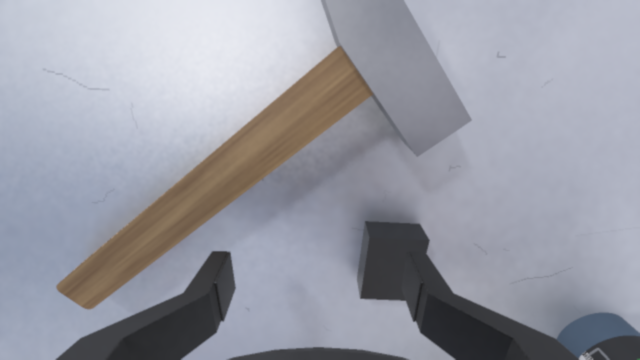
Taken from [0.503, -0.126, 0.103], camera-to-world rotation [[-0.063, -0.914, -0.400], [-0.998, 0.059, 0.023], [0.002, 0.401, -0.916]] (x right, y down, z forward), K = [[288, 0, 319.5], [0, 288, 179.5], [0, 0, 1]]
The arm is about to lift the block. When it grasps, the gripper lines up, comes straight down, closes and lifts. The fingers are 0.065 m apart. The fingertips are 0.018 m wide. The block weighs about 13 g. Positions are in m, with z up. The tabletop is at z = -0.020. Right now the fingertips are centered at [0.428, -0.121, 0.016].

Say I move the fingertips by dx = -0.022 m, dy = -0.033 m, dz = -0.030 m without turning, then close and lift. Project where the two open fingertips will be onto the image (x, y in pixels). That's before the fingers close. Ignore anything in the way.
[322, 261] and [450, 261]

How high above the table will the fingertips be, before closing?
0.006 m

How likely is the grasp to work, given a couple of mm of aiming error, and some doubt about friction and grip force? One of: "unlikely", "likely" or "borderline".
likely

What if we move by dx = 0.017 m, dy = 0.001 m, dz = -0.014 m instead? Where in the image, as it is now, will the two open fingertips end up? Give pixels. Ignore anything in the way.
[232, 213] and [393, 213]

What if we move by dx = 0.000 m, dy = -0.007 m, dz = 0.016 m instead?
[241, 302] and [438, 302]
